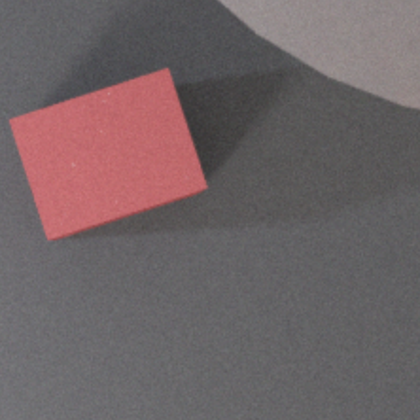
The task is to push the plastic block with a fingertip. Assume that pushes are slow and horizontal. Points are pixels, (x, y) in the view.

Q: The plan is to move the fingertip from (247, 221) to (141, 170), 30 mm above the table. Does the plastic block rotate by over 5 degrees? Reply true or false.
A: true
